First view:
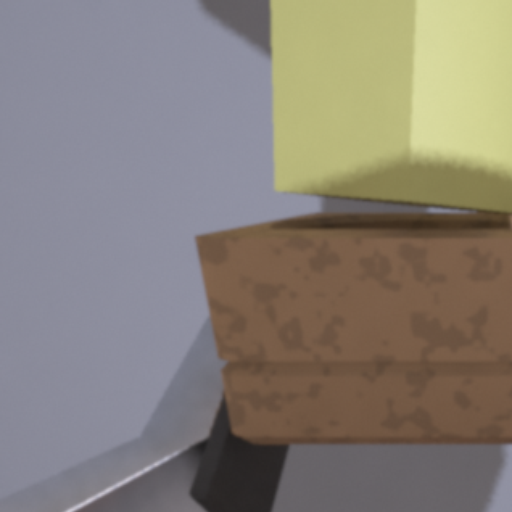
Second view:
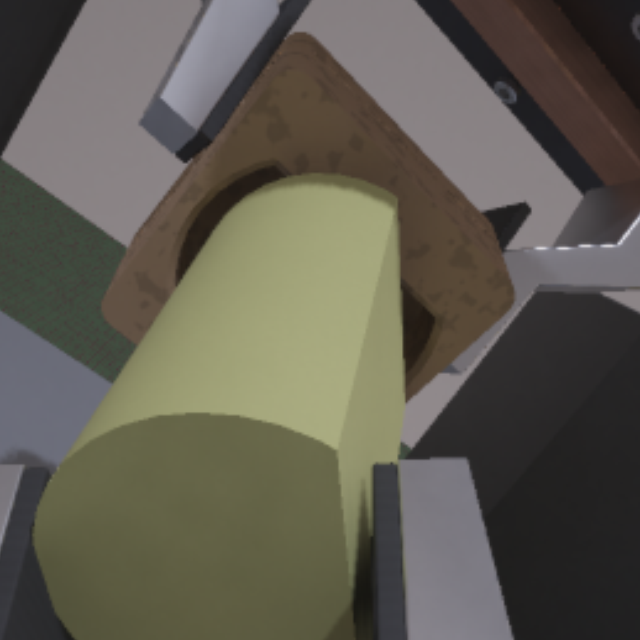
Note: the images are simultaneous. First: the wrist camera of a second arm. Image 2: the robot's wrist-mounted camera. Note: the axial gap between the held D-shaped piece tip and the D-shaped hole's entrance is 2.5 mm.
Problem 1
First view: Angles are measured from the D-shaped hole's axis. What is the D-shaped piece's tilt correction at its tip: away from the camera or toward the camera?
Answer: The tip needs 3.5° away from the camera.
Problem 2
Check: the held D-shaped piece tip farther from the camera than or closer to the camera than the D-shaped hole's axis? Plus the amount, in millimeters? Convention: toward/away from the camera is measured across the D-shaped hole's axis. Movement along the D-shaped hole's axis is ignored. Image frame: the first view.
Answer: 1.5 mm closer
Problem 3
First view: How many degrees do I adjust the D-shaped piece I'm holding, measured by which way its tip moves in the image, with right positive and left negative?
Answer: 6.1°
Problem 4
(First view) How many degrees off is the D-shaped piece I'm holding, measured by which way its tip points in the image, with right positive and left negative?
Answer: -6.1°
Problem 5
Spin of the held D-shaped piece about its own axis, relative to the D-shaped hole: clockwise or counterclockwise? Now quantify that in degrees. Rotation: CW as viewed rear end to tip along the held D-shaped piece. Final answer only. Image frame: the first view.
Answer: 42.5° clockwise
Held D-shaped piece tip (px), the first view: (402, 203)
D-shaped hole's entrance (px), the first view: (420, 221)
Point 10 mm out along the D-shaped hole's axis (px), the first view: (416, 141)
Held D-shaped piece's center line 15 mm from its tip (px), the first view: (406, 76)
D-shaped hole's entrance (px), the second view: (306, 304)
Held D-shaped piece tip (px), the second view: (326, 312)
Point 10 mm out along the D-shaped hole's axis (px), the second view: (304, 338)
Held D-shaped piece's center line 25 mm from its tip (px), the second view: (295, 407)
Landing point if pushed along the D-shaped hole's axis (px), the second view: (326, 304)
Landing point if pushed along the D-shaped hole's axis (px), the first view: (403, 223)
